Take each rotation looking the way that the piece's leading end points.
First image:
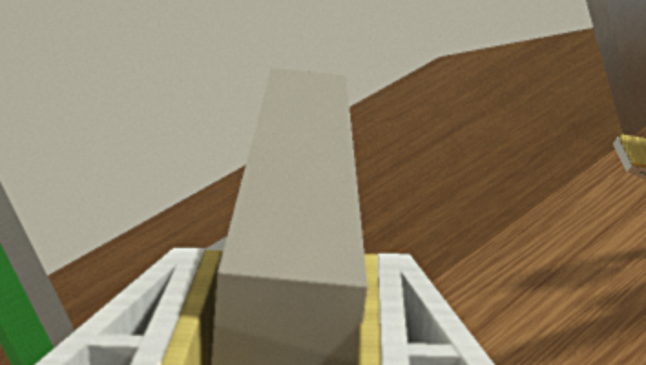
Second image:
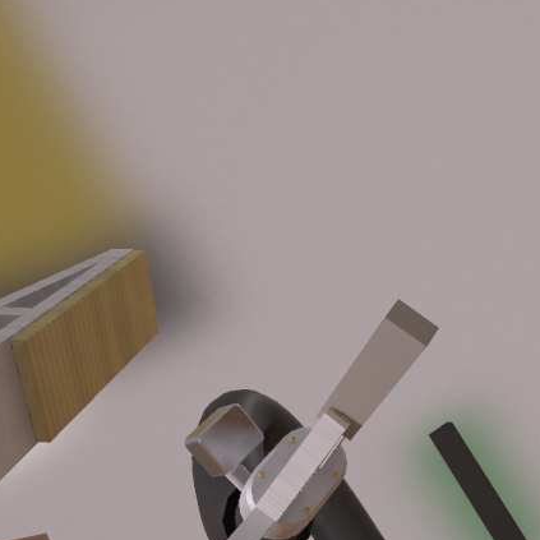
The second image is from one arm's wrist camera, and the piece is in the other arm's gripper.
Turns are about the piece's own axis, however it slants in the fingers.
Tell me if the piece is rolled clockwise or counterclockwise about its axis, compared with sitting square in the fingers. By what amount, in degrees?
clockwise, 4.8°

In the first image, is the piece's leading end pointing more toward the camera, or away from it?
away
